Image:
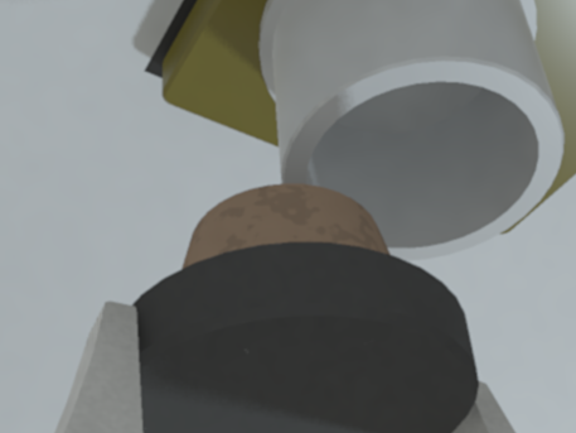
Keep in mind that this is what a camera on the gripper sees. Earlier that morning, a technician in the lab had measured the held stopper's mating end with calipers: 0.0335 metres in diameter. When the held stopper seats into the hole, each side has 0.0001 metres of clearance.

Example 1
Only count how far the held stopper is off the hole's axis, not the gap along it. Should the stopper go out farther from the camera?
No
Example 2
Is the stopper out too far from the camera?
Yes
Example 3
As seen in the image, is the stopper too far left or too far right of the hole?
Too far left
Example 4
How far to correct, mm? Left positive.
-21.1 mm
